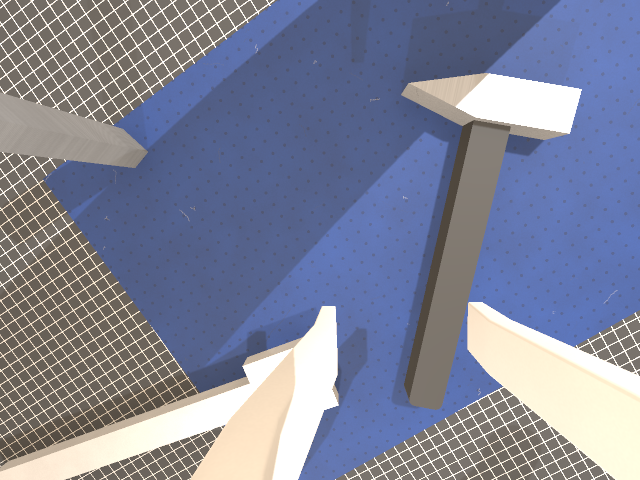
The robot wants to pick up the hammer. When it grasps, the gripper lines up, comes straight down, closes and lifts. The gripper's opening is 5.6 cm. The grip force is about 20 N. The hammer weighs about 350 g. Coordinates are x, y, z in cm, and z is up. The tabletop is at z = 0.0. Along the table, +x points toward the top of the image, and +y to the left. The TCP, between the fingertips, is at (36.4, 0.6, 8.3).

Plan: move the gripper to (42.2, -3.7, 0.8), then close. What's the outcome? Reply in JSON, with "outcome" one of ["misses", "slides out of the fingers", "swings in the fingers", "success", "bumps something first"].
{"outcome": "success"}

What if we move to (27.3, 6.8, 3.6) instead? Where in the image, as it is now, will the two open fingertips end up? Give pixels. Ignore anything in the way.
(234, 439) and (325, 439)

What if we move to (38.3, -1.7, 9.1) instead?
(393, 291) and (536, 287)

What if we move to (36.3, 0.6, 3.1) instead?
(336, 296) and (434, 293)

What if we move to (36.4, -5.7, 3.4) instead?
(448, 298) and (551, 295)
